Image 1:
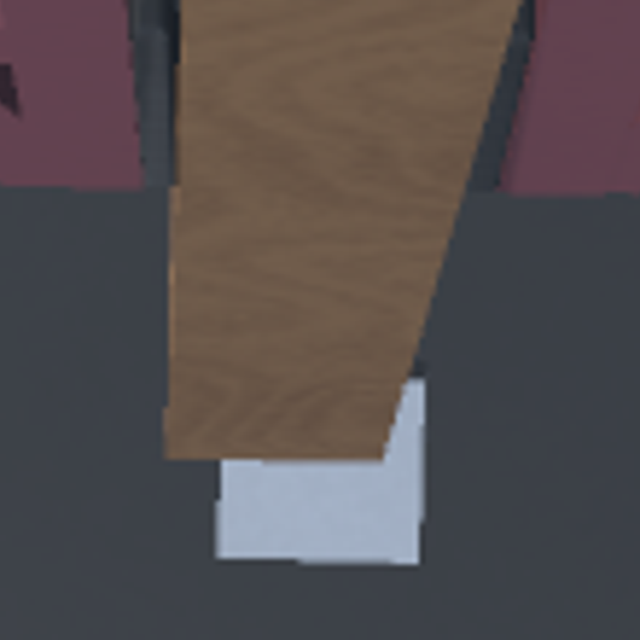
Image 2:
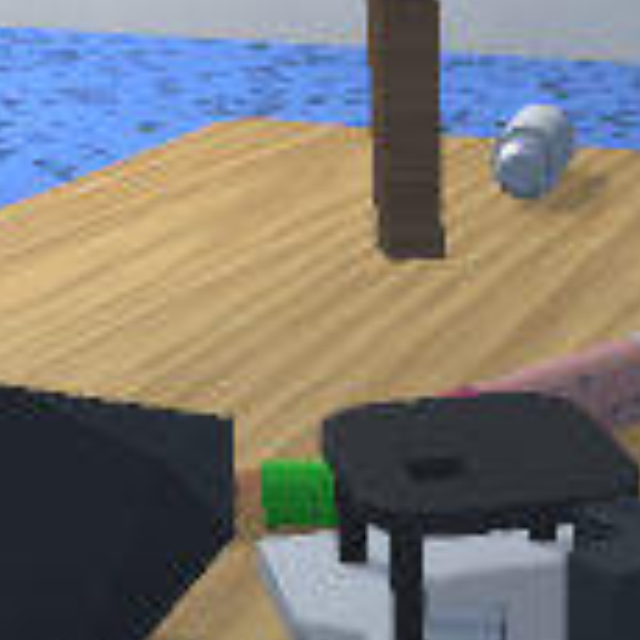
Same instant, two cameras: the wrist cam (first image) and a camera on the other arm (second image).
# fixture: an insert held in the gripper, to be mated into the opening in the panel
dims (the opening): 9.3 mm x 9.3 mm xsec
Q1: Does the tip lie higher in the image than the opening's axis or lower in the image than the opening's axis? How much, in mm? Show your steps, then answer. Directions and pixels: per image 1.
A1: Tip at (276, 355), opening at (322, 459)
Gap along the axis ≈ 33.3 mm
Pushed straight in, it lands at (268, 508)
Its miss has a component of 48.9 px down in the image
Scale that way ≈ 21.71 px/mm
Offset = 48.9 / 21.71 = 2.3 mm
Answer: lower, 2.3 mm
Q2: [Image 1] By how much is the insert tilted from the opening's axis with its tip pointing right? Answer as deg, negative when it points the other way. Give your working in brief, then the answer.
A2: Tip at (276, 355)
30 mm back along its center line: (306, 152)
If it were straight, that would be at (285, 154)
The difference has a component of 21.3 px right
At about 32.03 px/mm, that's 21.3 / 32.03 = 0.7 mm
Its top leans asin(0.7 / 30) = 1° that way, so its tip points left
Answer: -1
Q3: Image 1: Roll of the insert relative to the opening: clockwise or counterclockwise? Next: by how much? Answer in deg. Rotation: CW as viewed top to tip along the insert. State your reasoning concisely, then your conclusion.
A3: Across its tip, its midline runs from (168, 353) to (383, 357)
Matched to the opening, that would run from (168, 351) to (383, 358)
So it's rolled about 1° counterclockwise
Answer: counterclockwise, 1 degree
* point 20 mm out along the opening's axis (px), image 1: (332, 368)
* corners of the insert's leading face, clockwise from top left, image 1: (170, 247), (385, 251), (382, 463), (166, 459)
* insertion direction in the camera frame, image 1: [0.03, 0.11, 0.99]
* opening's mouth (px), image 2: (437, 468)
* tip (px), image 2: (410, 252)
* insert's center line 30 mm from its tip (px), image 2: (403, 41)
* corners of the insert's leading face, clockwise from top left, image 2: (375, 246), (430, 243), (444, 258), (389, 261)
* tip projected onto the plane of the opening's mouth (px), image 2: (418, 465)
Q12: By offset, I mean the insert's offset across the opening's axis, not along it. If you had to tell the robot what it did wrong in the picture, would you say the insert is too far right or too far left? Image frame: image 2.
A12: I'd say it's too far left.
